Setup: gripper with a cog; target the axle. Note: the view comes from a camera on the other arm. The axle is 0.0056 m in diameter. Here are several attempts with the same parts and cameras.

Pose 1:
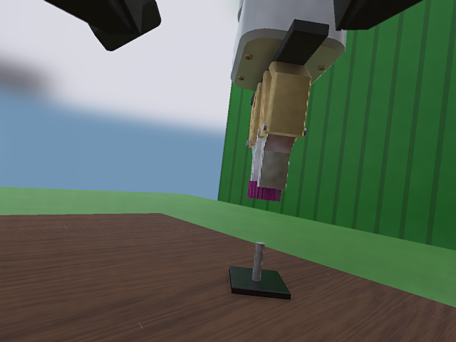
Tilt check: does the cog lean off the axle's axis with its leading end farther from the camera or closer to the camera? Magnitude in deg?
Closer, 3 degrees
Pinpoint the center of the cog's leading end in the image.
[263, 199]

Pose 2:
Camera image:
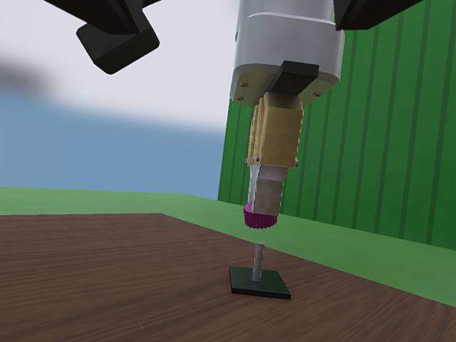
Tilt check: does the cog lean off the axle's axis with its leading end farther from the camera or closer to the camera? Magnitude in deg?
Farther, 19 degrees
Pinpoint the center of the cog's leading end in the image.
[261, 221]

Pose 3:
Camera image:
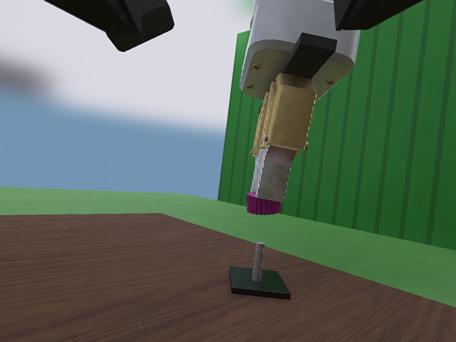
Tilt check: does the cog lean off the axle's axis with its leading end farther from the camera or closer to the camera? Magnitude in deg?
Farther, 9 degrees
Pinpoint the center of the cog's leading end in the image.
[263, 210]

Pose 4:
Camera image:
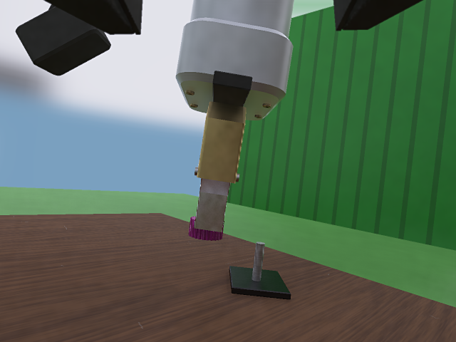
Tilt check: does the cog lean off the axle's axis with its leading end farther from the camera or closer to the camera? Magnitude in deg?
0 degrees
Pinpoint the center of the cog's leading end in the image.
[205, 236]

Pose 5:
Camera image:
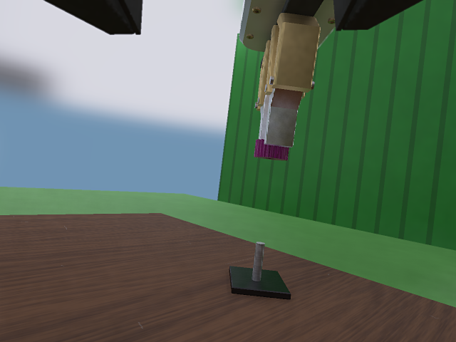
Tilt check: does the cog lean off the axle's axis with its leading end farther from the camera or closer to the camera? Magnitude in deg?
0 degrees
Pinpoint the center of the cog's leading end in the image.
[270, 158]

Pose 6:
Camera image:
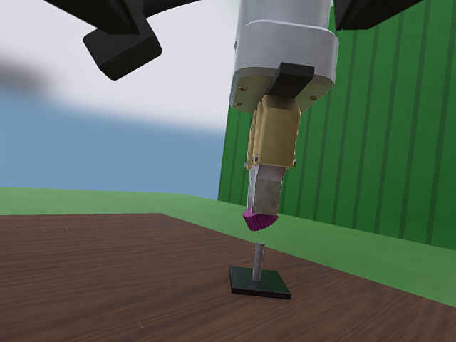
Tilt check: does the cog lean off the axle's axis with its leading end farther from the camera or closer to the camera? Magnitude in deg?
Farther, 17 degrees
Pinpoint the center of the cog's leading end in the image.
[263, 222]

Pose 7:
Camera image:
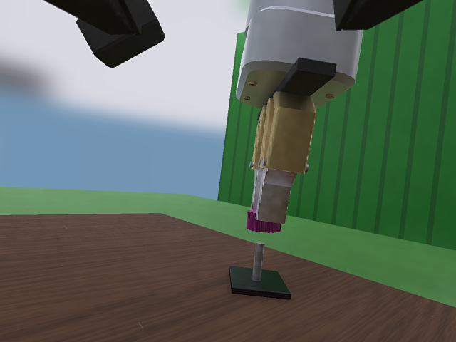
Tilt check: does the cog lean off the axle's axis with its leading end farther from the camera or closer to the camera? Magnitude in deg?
Farther, 1 degree
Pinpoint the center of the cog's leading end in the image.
[263, 229]
